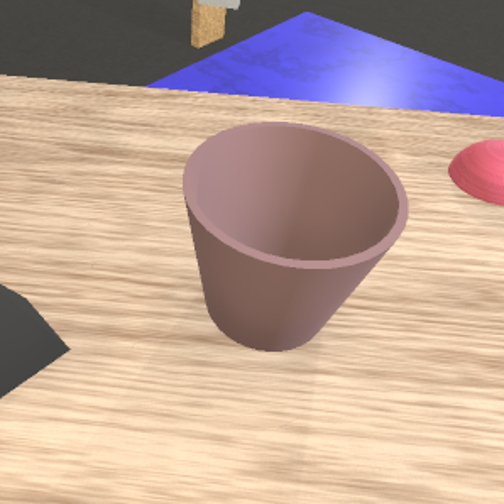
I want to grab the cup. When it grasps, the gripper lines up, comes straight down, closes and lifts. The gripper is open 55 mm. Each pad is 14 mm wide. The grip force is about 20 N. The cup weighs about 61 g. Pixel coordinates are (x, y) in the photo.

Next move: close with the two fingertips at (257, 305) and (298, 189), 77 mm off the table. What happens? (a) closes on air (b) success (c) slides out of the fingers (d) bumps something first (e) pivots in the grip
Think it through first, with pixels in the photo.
Way in: clear.
Between the pads: nothing. They close 4 mm short of it.
Answer: a
